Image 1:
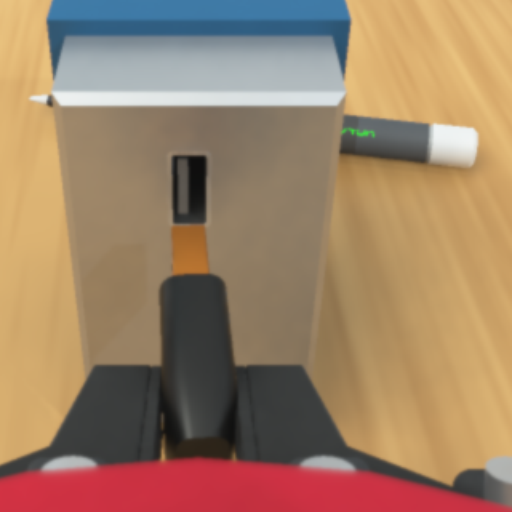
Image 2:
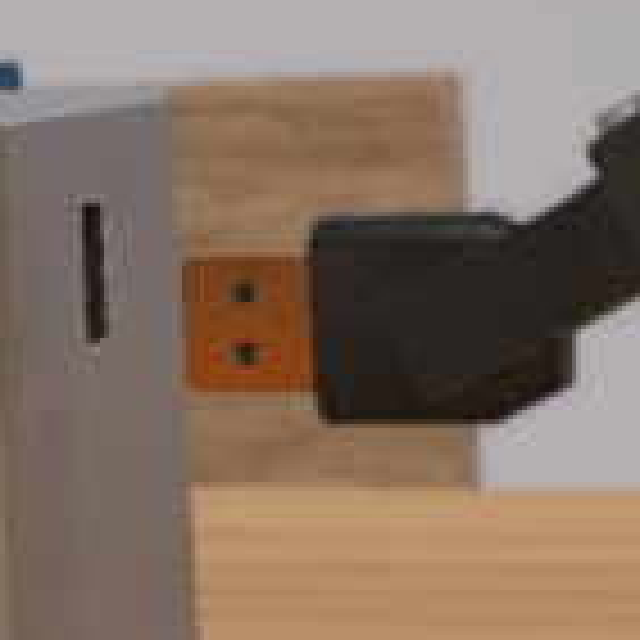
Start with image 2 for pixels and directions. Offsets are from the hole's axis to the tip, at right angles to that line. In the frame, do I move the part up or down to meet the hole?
up
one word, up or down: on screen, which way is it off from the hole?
down
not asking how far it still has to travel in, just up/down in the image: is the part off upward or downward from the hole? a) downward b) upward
a
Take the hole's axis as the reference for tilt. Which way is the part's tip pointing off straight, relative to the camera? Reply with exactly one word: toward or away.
toward
